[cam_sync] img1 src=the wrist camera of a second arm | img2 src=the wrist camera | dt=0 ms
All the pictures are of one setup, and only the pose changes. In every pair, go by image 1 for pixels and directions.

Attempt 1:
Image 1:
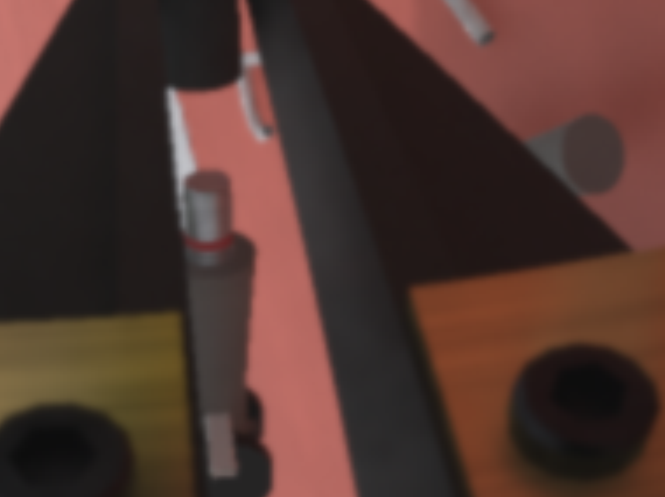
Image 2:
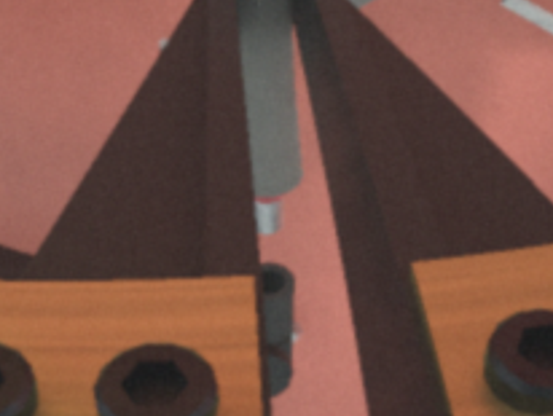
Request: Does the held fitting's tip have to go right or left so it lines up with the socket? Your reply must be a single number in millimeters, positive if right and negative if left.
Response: 0.0

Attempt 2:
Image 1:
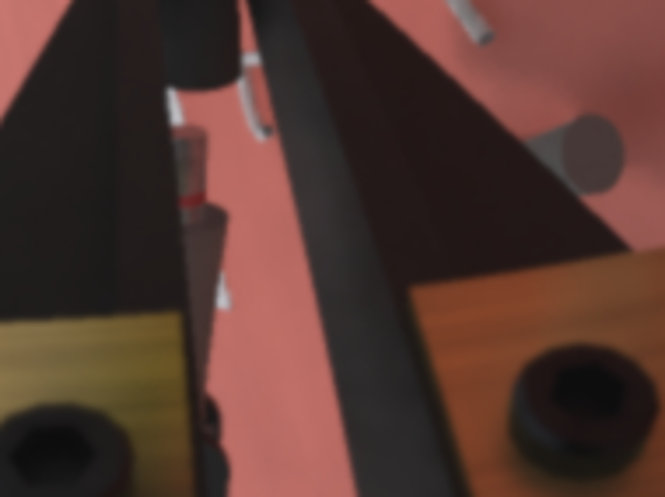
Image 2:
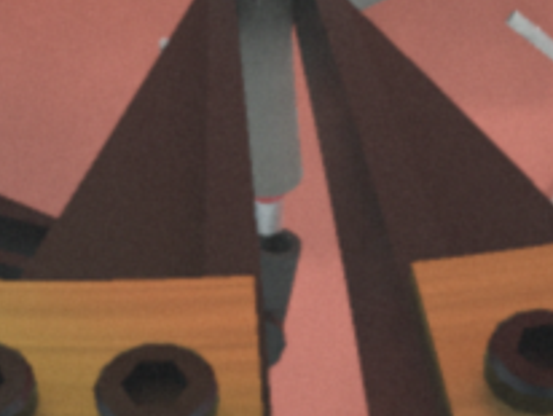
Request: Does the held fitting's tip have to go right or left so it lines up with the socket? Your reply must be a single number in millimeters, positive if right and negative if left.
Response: 2.1

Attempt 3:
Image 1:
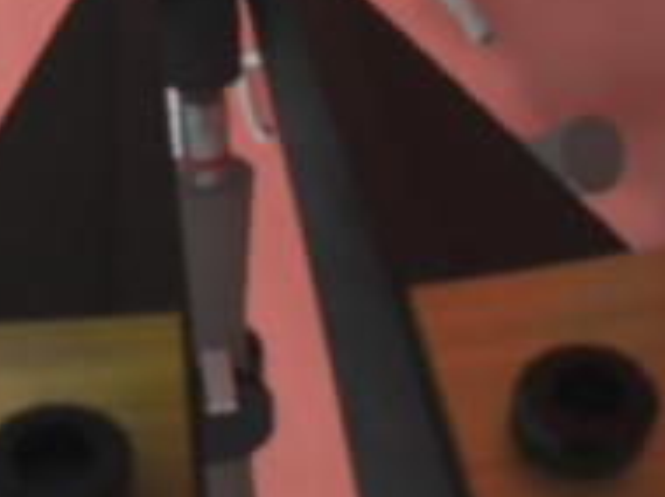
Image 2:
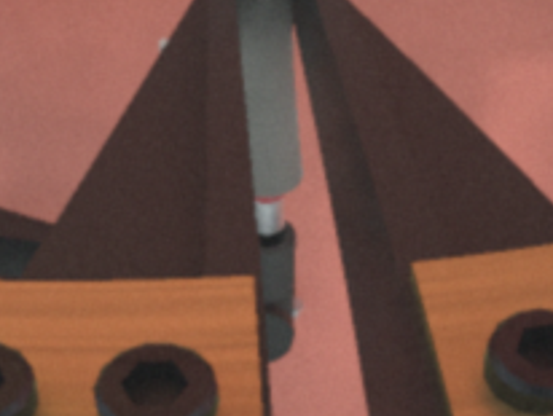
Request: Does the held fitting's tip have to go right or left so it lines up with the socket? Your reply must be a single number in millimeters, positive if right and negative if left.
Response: 0.0

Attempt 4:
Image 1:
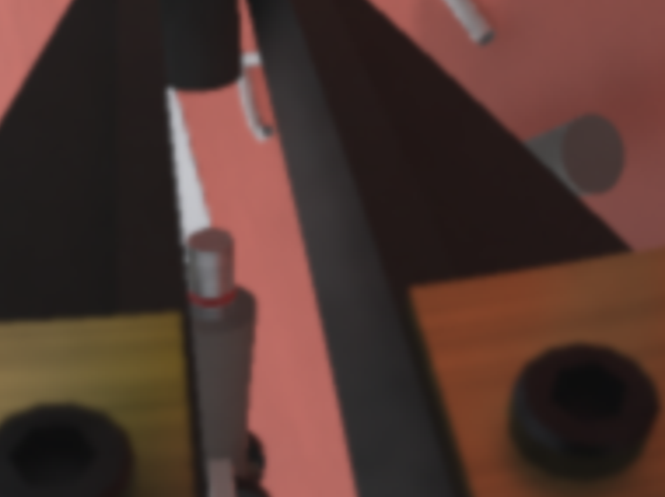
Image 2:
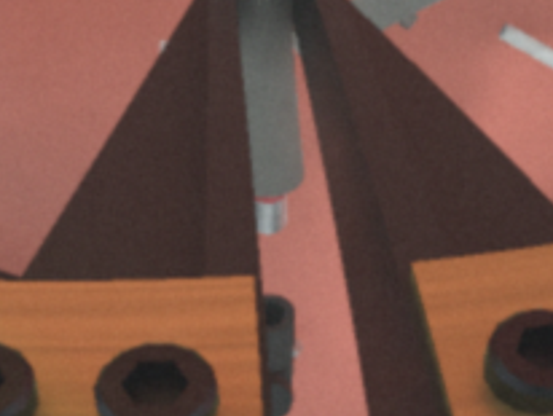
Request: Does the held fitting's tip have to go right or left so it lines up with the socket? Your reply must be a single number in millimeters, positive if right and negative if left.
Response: 0.0

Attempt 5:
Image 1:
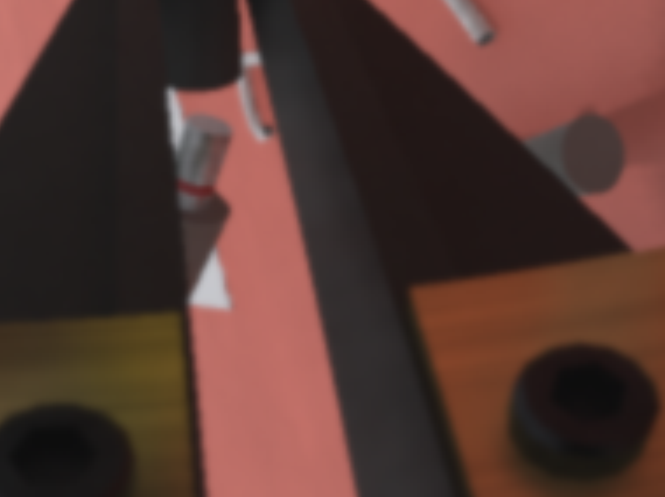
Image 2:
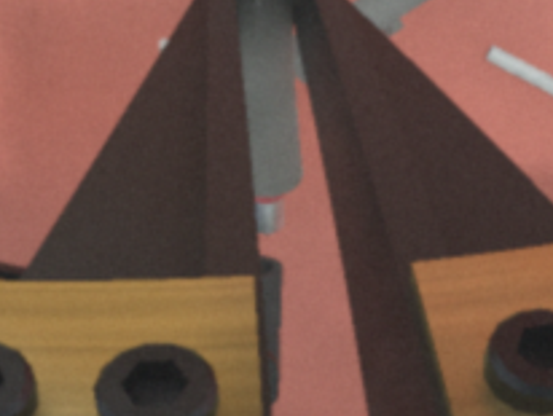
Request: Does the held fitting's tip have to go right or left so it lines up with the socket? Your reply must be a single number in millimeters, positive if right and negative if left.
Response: -0.6

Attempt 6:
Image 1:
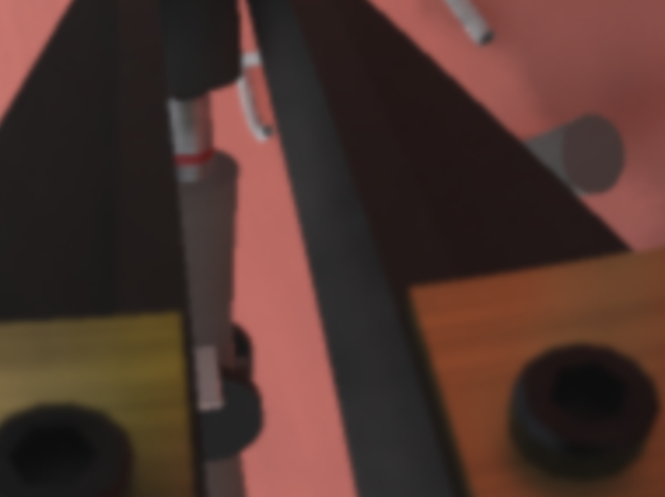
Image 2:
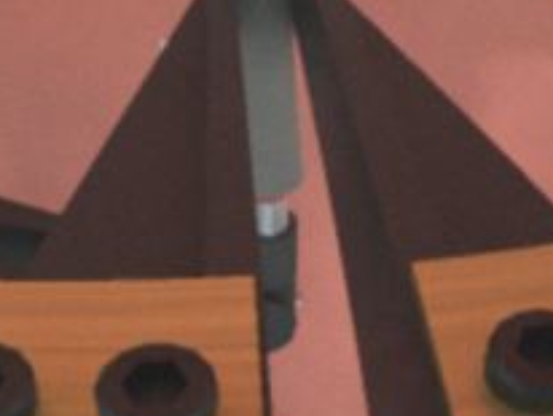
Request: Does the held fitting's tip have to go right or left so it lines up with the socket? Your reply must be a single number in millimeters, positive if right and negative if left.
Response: 1.6
